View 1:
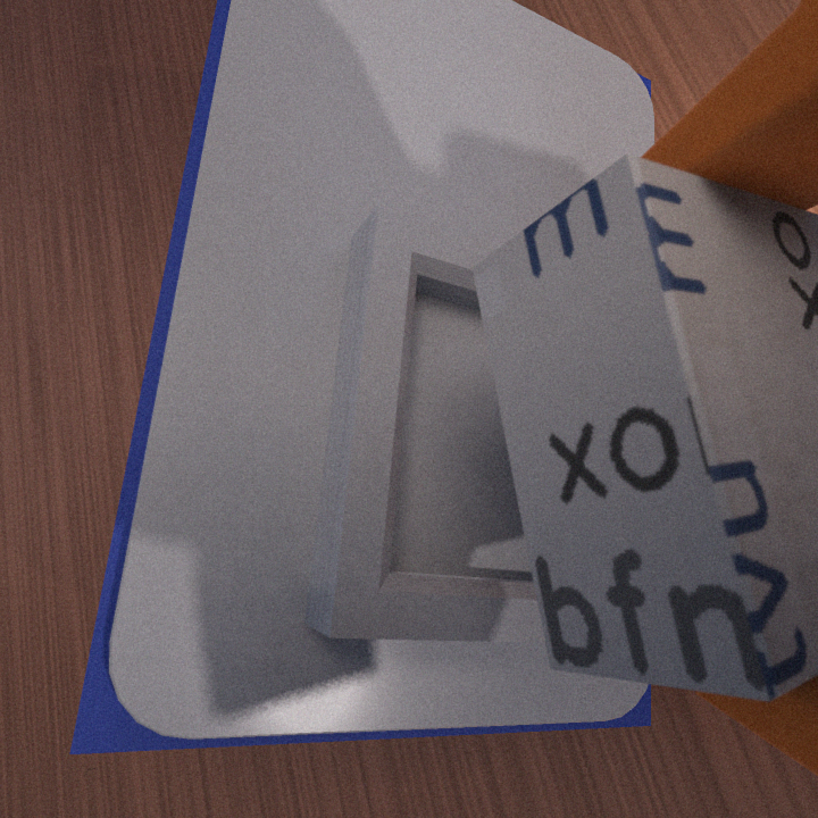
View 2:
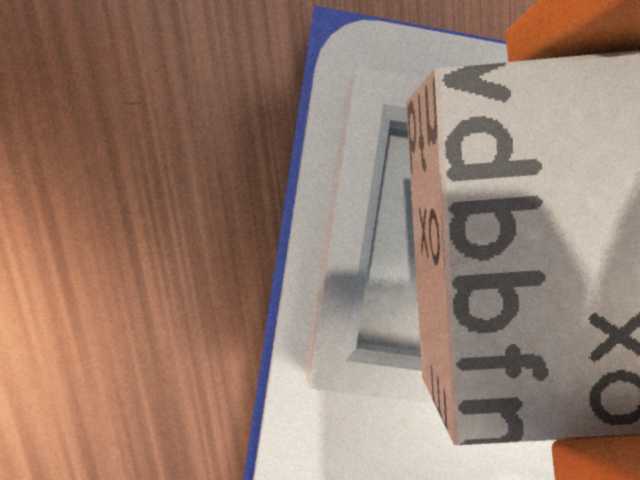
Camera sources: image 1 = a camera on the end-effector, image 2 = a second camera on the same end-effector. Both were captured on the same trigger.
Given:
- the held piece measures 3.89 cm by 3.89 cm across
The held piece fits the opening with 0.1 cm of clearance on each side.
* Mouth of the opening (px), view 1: [538, 436]
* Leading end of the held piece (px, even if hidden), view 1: [634, 443]
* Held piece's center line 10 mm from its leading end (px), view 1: [716, 423]
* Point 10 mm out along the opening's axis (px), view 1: [586, 427]
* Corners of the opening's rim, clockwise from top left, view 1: [423, 268], [645, 334], [644, 591], [395, 574]
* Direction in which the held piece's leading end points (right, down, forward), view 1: [-0.52, 0.25, 0.82]
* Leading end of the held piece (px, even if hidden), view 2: [554, 233]
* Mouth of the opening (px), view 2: [488, 251]
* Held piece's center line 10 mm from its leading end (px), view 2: [591, 240]
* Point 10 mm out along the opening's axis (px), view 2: [515, 253]
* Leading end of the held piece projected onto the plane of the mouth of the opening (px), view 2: [495, 233]
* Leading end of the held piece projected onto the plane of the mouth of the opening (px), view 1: [533, 458]
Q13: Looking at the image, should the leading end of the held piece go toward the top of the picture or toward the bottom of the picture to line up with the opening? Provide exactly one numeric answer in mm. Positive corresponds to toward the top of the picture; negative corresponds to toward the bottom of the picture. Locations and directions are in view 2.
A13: -3.2
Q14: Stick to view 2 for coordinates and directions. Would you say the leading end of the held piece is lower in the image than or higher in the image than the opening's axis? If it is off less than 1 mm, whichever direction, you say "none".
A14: Higher
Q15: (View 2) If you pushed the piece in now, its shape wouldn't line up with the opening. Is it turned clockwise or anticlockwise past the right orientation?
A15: It's turned anticlockwise past it.
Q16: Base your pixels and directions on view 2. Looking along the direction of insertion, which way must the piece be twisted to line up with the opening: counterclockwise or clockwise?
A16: clockwise
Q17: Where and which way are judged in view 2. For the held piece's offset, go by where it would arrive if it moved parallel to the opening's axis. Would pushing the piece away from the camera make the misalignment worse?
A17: Yes
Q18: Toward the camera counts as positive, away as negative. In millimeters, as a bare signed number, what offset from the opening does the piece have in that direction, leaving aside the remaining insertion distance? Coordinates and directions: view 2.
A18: -1.1
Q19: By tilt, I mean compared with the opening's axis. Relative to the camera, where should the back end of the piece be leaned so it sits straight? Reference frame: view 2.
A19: Away from the camera
